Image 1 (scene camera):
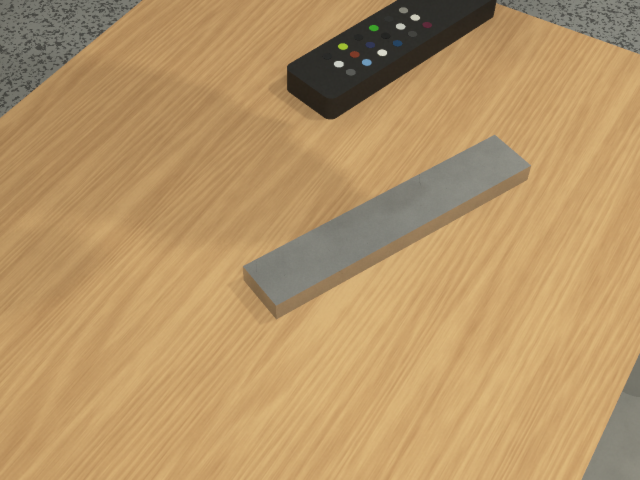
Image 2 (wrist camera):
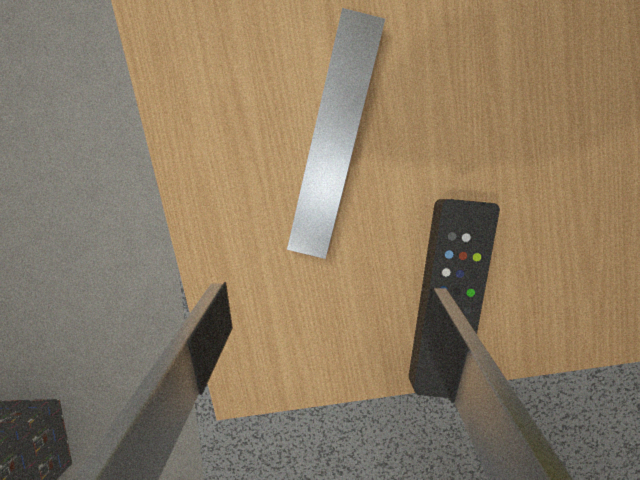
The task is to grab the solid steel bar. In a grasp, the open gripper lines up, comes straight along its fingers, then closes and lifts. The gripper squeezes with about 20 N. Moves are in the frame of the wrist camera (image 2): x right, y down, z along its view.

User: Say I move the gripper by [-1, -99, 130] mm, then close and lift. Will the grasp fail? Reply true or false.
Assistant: true

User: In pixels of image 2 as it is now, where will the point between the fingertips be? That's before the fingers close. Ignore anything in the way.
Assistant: [321, 154]
